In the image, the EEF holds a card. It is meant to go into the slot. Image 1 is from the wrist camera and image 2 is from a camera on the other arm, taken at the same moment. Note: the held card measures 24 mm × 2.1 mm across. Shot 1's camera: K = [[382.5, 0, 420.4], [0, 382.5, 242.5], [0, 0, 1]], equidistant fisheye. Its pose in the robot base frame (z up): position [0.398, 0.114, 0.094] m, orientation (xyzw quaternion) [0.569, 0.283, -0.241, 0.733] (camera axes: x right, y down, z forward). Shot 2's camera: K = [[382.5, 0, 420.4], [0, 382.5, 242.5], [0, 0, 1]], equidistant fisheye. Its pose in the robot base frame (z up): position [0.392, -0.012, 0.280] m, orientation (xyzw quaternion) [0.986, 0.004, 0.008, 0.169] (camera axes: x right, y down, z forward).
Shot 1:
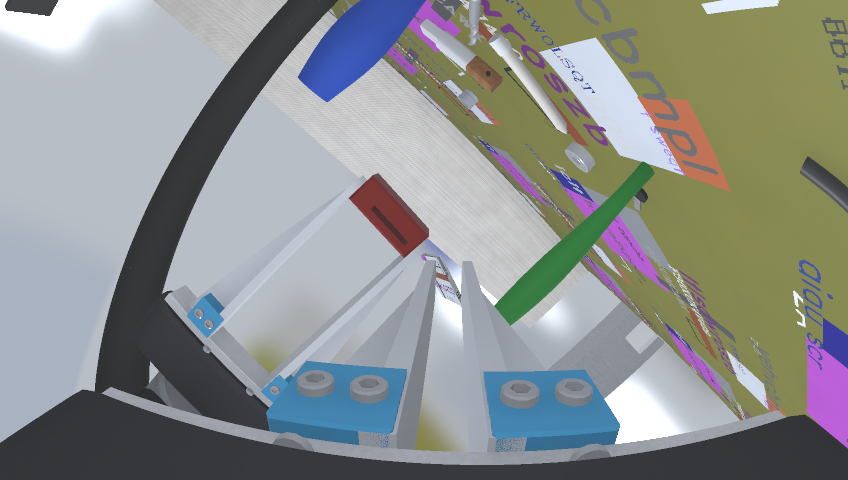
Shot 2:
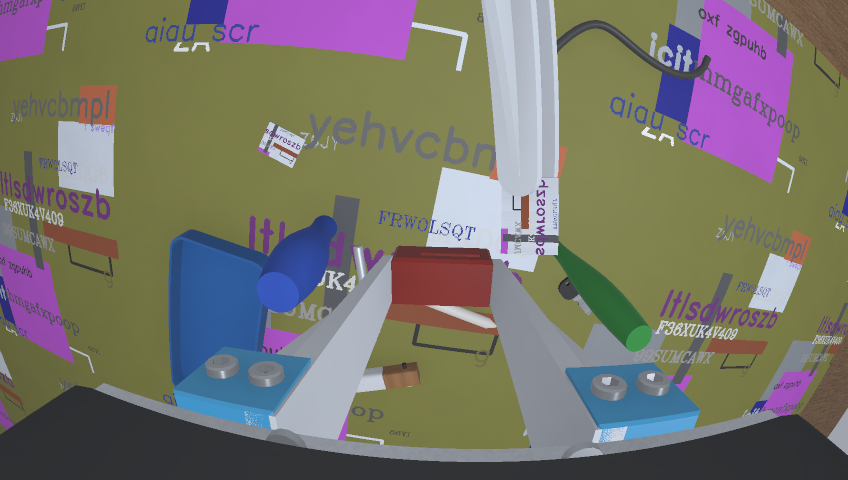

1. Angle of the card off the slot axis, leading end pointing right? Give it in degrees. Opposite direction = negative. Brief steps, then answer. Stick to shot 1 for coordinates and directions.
Leading end at (433, 275)
30 mm back along its center line: (450, 281)
If it were straight, that would be at (433, 297)
The difference has a component of 17.1 px right
At about 2.35 px/mm, that's 17.1 / 2.35 = 7.3 mm
Its tail end leans asin(7.3 / 30) = 14° that way, so its leading end points left
Answer: -14
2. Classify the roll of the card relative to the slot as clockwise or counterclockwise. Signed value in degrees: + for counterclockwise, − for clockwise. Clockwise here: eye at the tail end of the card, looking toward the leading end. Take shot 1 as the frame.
-15
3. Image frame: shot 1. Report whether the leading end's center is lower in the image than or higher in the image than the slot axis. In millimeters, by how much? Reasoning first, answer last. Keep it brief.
Leading end at (433, 275), slot at (389, 225)
Gap along the axis ≈ 1.4 mm
Pushed straight in, it lands at (433, 274)
Its miss has a component of 48.4 px down in the image
Scale that way ≈ 1.95 px/mm
Offset = 48.4 / 1.95 = 24.8 mm
Answer: 24.8 mm lower
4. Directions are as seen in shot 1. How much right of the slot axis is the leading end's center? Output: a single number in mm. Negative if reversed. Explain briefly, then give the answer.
Leading end at (433, 275), slot at (389, 225)
Gap along the axis ≈ 1.4 mm
Pushed straight in, it lands at (433, 274)
Its miss has a component of 43.2 px right
Scale that way ≈ 2.01 px/mm
Offset = 43.2 / 2.01 = 21.5 mm
Answer: 21.5
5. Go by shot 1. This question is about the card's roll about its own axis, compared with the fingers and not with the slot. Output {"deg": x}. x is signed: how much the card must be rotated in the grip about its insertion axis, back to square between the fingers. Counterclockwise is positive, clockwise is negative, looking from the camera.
{"deg": -29}
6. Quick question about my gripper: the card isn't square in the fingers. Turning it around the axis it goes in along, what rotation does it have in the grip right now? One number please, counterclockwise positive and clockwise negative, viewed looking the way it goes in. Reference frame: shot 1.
29°
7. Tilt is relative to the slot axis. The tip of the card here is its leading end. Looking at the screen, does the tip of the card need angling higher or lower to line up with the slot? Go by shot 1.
Higher
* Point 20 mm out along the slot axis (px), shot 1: (384, 234)
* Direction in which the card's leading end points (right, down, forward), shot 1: [-0.22, 0.00, 0.98]
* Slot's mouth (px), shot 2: (450, 254)
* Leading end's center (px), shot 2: (529, 254)
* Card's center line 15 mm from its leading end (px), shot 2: (530, 218)
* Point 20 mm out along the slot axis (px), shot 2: (452, 207)
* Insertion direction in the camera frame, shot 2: [-0.01, 0.94, 0.33]
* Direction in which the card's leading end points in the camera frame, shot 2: [-0.03, 1.00, 0.00]
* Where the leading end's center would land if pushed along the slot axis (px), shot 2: (528, 257)
